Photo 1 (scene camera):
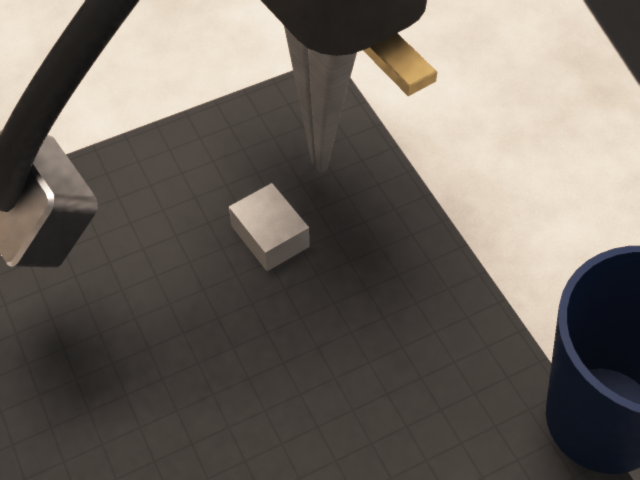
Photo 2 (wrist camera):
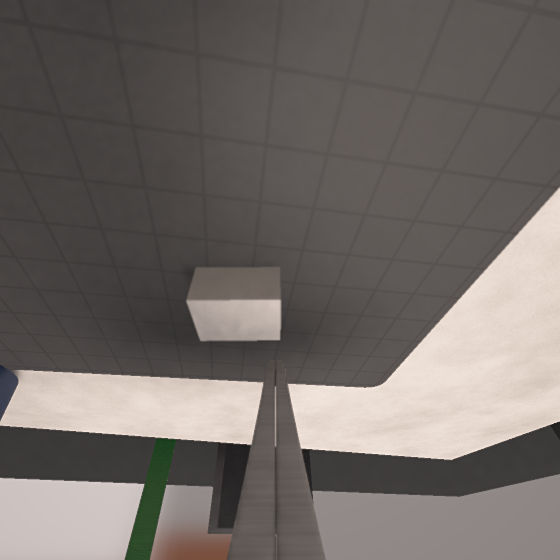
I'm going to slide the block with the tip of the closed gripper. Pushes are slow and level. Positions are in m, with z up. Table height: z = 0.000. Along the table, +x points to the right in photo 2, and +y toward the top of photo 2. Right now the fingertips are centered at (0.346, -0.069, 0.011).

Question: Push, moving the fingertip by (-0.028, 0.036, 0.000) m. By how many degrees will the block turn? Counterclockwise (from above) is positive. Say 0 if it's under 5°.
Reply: -33
